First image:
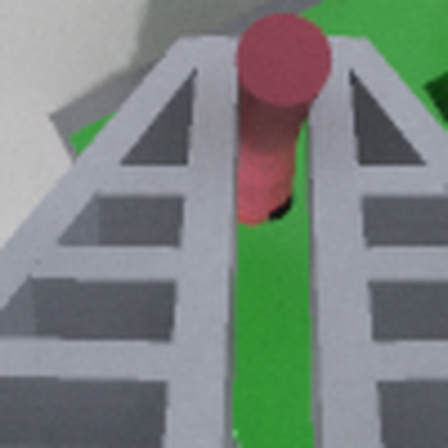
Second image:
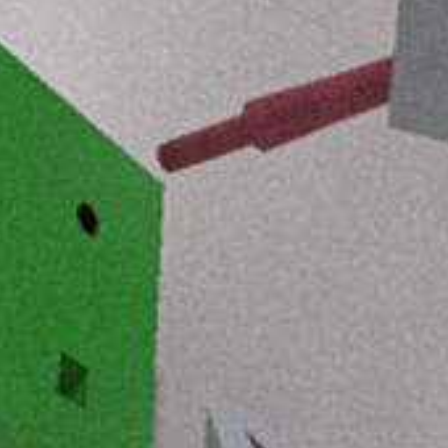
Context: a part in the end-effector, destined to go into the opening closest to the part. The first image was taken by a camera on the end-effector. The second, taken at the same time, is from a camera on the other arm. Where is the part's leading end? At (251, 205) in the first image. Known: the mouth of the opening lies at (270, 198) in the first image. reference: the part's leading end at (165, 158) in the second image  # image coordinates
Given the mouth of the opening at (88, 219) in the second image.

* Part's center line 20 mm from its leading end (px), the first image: (263, 151)
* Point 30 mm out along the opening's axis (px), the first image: (270, 116)
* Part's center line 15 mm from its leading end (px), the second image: (289, 114)
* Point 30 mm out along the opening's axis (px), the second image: (333, 132)
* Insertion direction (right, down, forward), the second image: [-0.74, 0.30, 0.60]
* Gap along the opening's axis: 11.6 mm
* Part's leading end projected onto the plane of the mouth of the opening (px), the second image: (80, 190)
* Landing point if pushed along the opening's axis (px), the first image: (252, 230)

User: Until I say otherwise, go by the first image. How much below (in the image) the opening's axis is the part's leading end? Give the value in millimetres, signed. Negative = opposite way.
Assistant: 3.0

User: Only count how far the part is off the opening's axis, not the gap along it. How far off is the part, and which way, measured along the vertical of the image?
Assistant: 3.0 mm toward the bottom

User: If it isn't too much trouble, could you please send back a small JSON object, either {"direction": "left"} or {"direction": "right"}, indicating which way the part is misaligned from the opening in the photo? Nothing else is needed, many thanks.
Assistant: {"direction": "left"}

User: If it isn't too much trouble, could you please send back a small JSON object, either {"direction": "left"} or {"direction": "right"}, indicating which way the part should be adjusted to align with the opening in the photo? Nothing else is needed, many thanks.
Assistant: {"direction": "right"}

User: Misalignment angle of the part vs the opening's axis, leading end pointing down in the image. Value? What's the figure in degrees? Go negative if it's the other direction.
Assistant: 0

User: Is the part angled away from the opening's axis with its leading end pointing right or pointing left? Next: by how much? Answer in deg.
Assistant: 3 deg left

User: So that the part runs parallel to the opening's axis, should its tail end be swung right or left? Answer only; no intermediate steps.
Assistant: Left

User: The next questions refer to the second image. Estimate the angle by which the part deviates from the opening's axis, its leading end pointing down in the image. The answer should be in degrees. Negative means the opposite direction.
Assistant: -1
